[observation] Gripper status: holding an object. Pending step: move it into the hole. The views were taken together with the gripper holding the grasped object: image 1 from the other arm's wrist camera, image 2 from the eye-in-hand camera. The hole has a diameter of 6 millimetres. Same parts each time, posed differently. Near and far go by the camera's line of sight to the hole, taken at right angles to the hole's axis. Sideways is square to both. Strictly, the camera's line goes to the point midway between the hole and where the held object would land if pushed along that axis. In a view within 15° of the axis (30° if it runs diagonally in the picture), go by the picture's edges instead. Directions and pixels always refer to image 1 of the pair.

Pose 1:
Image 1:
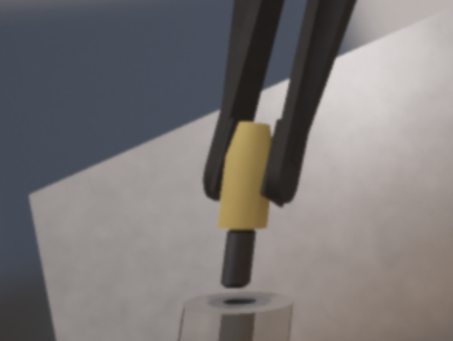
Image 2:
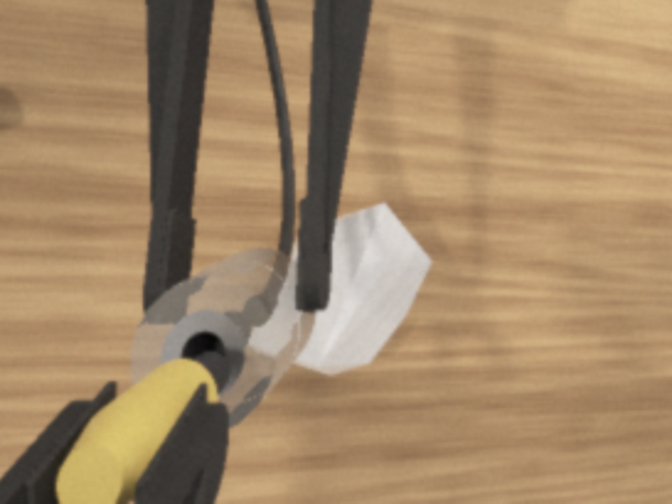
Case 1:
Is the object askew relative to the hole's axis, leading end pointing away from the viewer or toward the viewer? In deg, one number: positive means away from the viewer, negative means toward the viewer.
0

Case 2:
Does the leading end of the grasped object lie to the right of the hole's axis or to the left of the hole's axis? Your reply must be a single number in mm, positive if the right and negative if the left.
-1.2

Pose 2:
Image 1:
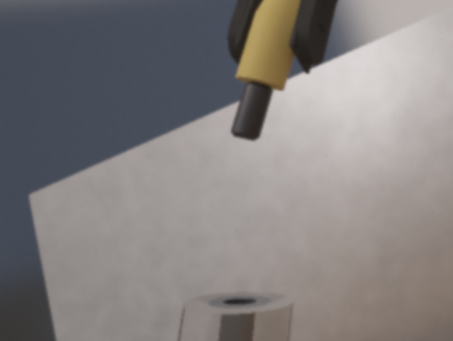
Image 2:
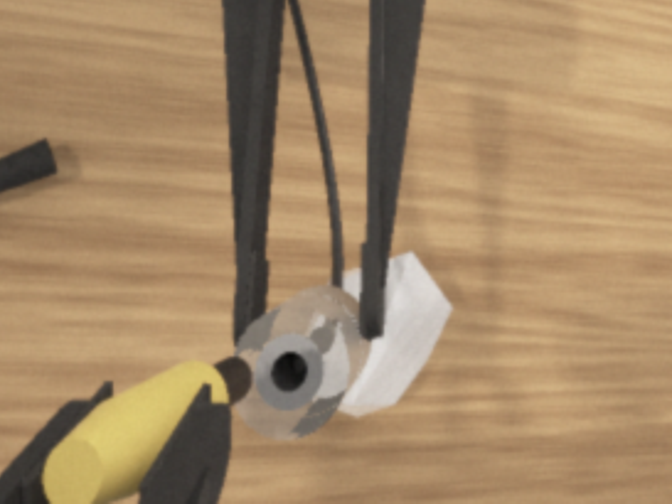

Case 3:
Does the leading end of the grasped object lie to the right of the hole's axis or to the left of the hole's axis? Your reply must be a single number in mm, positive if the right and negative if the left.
-2.8

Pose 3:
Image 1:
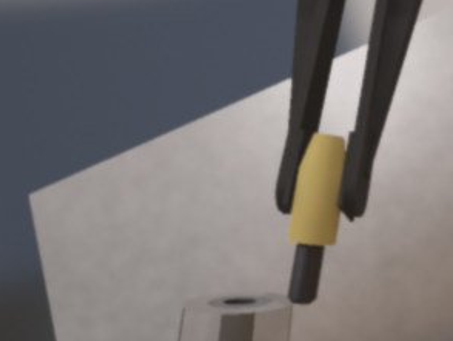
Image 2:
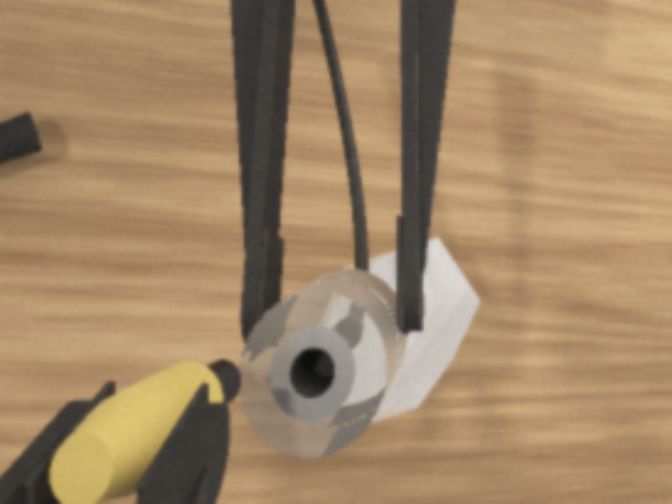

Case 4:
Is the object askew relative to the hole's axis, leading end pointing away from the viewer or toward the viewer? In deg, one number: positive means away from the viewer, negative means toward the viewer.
2

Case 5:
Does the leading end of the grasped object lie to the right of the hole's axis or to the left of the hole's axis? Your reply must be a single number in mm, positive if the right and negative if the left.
11.1

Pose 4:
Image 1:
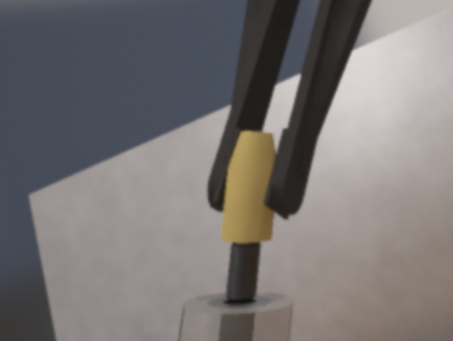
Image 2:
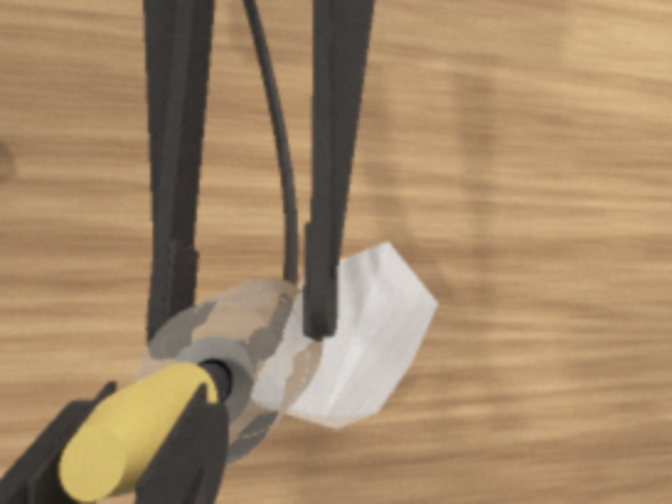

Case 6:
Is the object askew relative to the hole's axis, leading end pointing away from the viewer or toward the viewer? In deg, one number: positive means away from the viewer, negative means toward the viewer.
2

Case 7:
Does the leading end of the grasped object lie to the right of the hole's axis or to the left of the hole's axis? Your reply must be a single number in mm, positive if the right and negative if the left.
0.1

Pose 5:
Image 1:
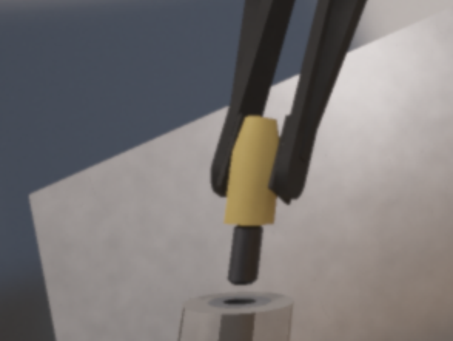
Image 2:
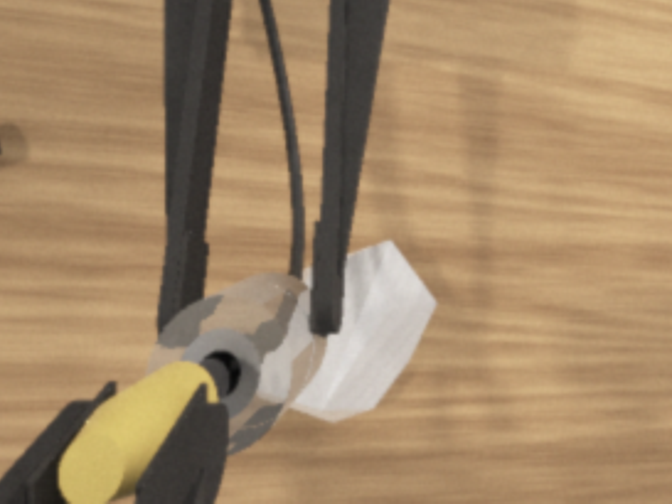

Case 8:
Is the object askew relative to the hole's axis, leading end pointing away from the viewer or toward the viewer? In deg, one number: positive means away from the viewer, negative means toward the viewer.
0

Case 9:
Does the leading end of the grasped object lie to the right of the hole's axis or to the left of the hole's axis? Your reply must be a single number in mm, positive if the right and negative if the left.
0.0
